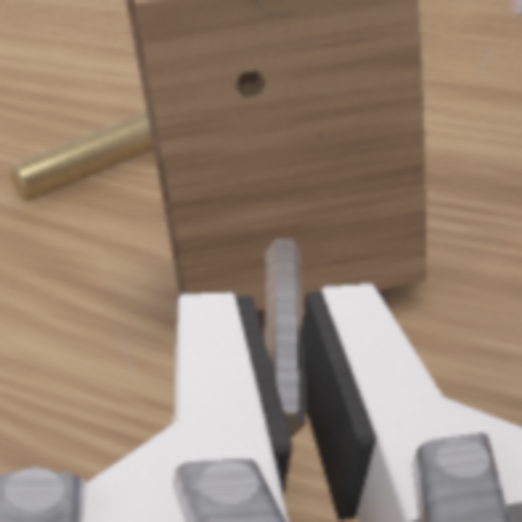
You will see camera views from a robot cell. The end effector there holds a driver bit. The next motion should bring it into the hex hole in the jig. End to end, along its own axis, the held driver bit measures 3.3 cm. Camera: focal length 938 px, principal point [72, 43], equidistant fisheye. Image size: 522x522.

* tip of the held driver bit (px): [283, 250]
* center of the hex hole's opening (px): [250, 84]
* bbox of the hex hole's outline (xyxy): [235, 70, 265, 97]
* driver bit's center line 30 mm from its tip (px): [285, 406]
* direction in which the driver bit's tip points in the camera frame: [0.19, -0.32, 0.93]
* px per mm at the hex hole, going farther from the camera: 6.0

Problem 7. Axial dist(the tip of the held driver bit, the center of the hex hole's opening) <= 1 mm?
no
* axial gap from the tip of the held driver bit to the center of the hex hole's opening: 30 mm
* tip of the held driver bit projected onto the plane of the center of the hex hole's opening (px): [255, 139]

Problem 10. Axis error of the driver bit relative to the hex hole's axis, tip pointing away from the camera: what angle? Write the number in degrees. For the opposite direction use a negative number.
6

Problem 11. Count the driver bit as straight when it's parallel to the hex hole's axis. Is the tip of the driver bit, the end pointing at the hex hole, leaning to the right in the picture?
Yes

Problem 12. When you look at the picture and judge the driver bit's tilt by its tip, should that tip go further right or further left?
The tip should go further left.

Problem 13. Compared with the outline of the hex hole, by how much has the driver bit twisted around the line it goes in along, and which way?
Clockwise, 10°.

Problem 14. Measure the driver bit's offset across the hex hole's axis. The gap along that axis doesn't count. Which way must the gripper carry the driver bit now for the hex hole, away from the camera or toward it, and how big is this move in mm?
Toward the camera, 9 mm.

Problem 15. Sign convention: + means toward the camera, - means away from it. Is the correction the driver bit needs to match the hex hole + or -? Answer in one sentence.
The correction is +.
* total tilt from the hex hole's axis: 8 deg
